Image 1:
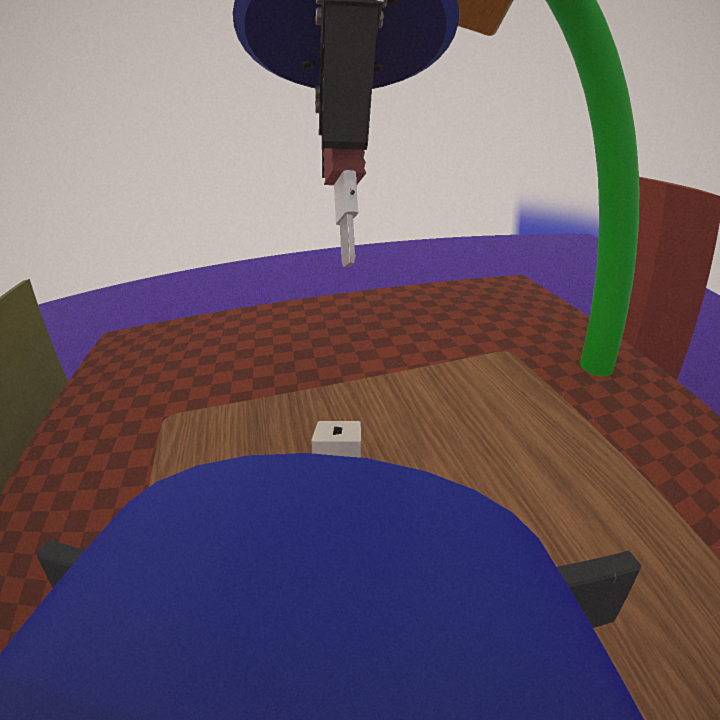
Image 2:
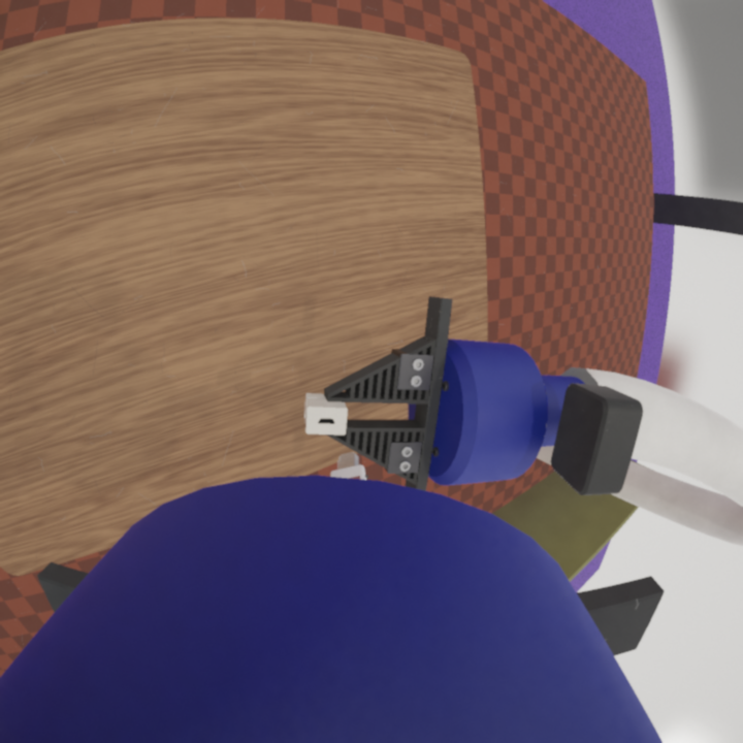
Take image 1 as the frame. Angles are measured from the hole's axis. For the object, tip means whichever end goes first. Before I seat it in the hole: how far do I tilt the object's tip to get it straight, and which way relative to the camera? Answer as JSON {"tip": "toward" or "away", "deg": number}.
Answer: {"tip": "away", "deg": 7.6}
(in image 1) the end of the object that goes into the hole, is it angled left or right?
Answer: right
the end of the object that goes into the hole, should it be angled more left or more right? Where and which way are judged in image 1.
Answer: left
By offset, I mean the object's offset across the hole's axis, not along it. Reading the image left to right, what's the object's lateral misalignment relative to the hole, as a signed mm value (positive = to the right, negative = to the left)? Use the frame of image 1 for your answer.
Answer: +3.2 mm
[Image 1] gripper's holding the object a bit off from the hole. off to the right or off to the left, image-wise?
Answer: to the right
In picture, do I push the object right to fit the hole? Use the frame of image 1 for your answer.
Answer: No
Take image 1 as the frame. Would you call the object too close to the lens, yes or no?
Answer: Yes
